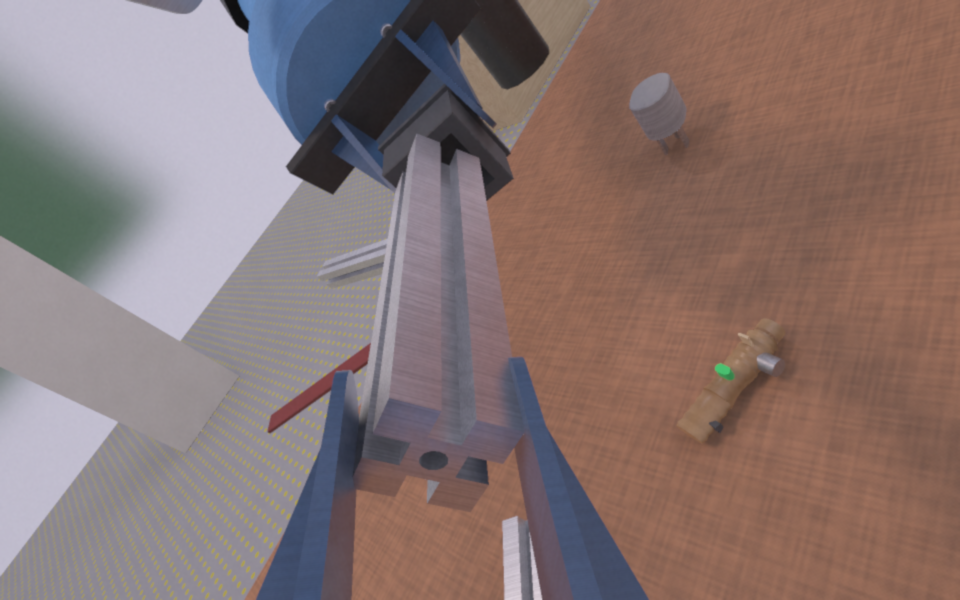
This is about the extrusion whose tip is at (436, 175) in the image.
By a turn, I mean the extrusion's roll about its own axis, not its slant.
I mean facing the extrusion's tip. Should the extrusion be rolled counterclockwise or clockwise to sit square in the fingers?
Clockwise
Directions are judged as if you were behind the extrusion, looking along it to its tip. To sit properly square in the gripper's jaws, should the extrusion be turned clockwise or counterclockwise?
Counterclockwise
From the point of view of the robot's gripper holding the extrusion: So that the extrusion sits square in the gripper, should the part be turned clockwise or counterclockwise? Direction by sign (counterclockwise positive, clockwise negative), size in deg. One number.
23
